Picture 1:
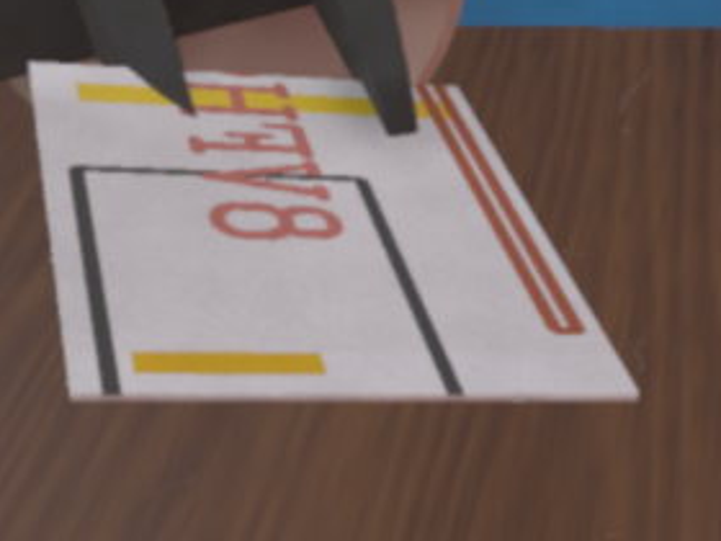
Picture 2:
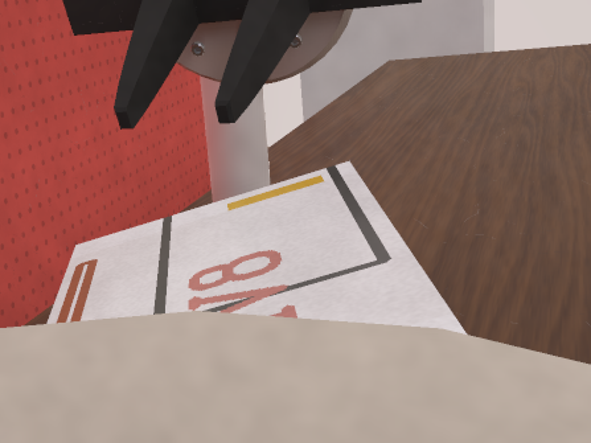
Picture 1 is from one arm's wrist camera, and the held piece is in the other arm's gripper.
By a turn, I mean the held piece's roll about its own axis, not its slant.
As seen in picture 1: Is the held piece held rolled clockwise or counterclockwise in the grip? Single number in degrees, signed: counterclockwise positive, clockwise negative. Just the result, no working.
-17
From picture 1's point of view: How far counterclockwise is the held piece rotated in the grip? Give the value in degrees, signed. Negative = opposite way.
-17
